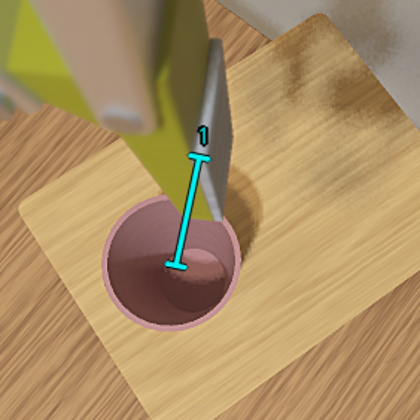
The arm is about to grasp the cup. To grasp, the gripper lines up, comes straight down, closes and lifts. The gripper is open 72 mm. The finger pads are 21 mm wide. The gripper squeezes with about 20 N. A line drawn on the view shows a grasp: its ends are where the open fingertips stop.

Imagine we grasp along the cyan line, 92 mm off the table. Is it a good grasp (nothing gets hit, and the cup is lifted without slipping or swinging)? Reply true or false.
true
